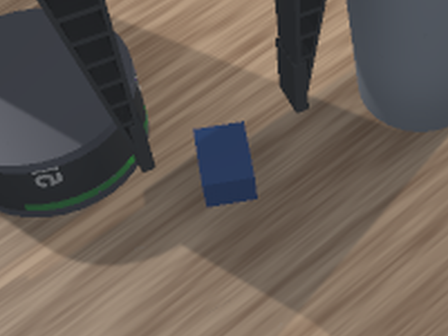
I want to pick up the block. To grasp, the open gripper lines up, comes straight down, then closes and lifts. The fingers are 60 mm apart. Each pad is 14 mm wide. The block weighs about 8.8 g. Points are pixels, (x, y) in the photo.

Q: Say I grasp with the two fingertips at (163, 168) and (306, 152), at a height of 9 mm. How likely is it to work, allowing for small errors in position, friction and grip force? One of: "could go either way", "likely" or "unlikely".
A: likely
